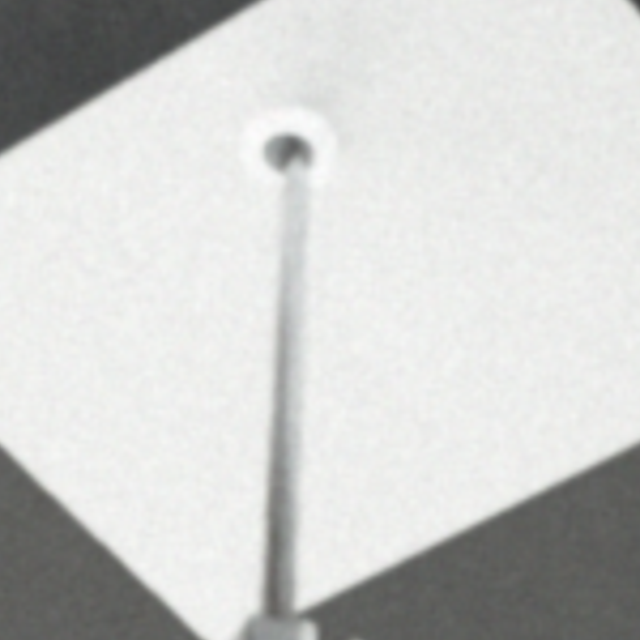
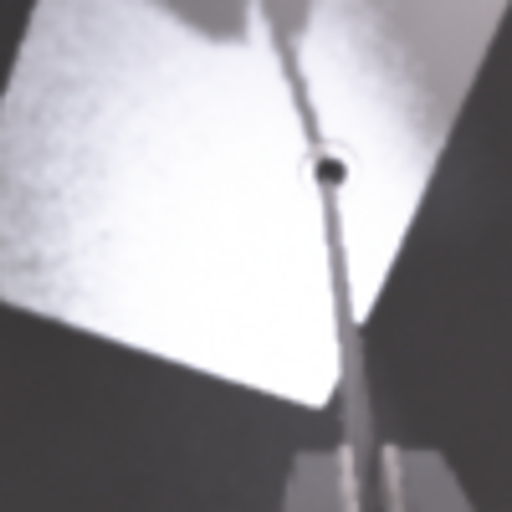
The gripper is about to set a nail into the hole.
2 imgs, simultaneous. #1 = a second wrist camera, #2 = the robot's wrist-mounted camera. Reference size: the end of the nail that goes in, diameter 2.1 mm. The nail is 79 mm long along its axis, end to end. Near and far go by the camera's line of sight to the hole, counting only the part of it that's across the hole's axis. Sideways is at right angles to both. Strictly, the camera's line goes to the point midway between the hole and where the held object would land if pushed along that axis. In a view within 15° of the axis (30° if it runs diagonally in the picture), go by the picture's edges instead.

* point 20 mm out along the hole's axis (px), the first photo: (239, 367)
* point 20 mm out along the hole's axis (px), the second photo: (361, 246)
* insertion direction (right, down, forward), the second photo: [-0.07, -0.37, 0.93]
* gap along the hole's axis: 0.2 mm
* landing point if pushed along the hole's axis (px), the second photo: (326, 178)
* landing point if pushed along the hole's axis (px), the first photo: (297, 152)
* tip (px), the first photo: (296, 154)
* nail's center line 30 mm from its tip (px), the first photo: (283, 466)
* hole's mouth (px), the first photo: (288, 154)

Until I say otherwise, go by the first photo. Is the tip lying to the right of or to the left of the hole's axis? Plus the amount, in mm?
right, 0.5 mm

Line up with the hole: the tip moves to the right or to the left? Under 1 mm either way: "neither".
neither
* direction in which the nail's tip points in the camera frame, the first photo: [-0.03, -0.43, 0.90]
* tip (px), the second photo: (326, 178)

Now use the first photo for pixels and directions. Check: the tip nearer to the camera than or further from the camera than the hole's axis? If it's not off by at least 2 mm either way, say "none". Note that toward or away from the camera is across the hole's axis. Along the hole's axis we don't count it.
none
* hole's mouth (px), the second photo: (330, 173)

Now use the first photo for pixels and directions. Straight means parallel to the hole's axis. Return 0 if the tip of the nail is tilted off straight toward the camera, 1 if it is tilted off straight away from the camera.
1

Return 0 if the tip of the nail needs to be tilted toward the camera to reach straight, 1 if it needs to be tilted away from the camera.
0
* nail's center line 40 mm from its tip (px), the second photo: (355, 412)
